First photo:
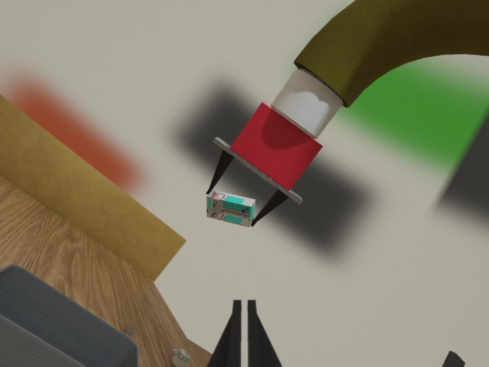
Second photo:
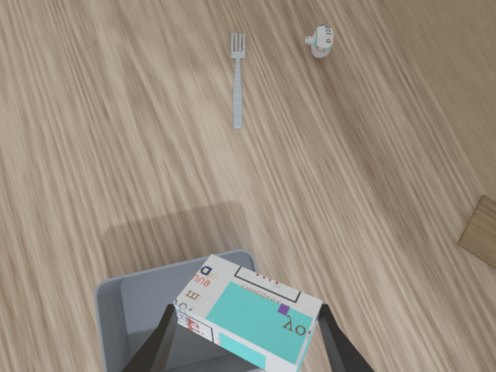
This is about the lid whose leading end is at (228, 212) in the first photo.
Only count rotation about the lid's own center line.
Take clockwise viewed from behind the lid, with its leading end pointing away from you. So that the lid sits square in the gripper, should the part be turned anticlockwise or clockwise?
anticlockwise
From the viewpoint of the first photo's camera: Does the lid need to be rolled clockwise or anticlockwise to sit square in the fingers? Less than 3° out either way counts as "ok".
clockwise
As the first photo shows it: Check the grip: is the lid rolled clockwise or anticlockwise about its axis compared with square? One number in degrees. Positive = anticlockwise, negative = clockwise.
+28
